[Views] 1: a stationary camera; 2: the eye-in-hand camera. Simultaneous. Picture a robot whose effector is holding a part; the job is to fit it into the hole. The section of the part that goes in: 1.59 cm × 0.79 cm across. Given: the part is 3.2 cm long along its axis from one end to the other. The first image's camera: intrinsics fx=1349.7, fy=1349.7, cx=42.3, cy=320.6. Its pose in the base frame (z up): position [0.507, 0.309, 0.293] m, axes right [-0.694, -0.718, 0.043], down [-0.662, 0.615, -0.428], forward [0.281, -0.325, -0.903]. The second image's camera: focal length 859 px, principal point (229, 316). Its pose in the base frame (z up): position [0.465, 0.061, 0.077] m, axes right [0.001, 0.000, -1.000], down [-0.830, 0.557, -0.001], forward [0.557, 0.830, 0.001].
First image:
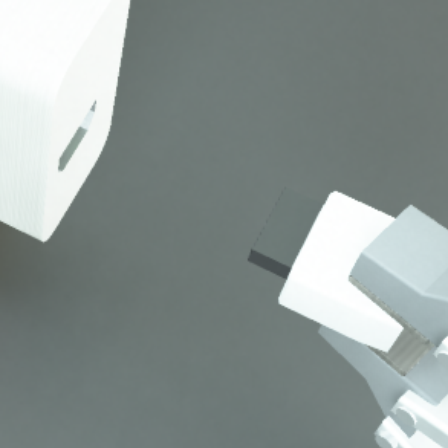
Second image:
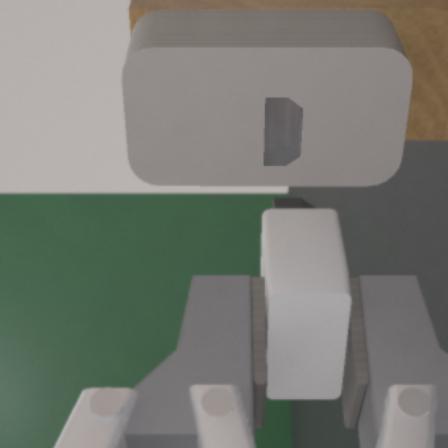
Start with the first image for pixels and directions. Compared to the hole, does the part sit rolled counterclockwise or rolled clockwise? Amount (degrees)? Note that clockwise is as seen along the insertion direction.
0 degrees
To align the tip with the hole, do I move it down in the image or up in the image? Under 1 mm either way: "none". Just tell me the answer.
none
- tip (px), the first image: (264, 227)
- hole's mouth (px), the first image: (76, 139)
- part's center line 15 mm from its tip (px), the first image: (334, 260)
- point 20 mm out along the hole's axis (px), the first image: (166, 181)
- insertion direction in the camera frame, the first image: [-0.88, -0.44, 0.17]
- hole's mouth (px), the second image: (283, 132)
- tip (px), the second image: (294, 235)
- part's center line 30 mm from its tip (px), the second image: (305, 342)
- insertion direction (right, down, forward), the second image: [0.00, -0.62, 0.79]
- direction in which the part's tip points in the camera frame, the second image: [0.00, -0.62, 0.79]
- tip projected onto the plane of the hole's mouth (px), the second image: (283, 132)
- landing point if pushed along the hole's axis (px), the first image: (76, 139)
